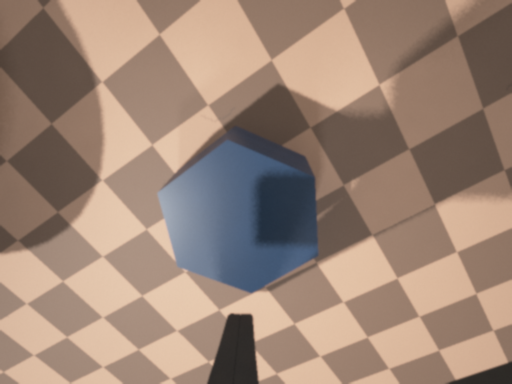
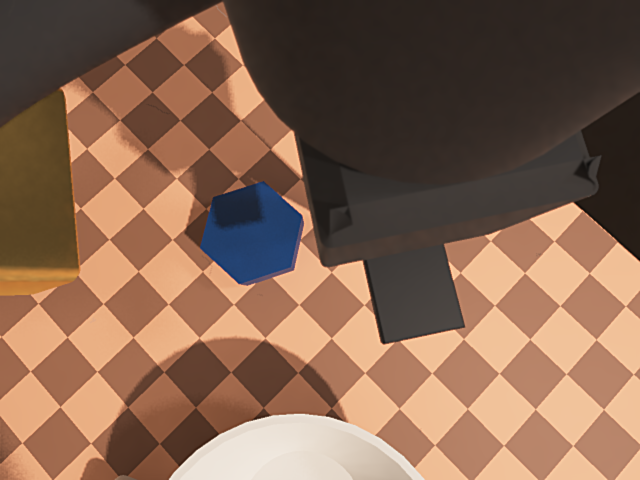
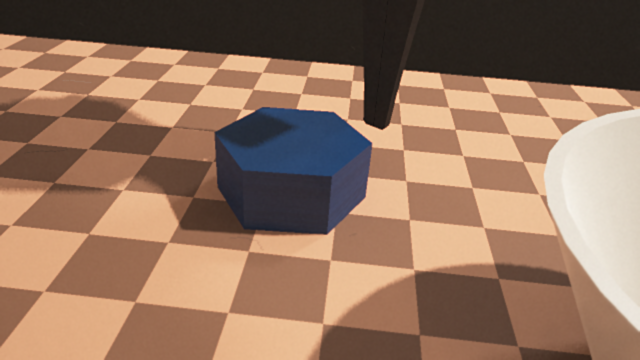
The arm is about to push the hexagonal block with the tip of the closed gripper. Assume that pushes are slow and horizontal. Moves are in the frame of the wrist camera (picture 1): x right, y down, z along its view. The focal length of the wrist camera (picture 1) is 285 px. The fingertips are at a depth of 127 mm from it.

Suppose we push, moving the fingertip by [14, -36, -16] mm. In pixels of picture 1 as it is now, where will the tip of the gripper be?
[274, 240]

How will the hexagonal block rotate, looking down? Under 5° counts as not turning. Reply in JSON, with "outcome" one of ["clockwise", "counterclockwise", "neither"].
{"outcome": "counterclockwise"}
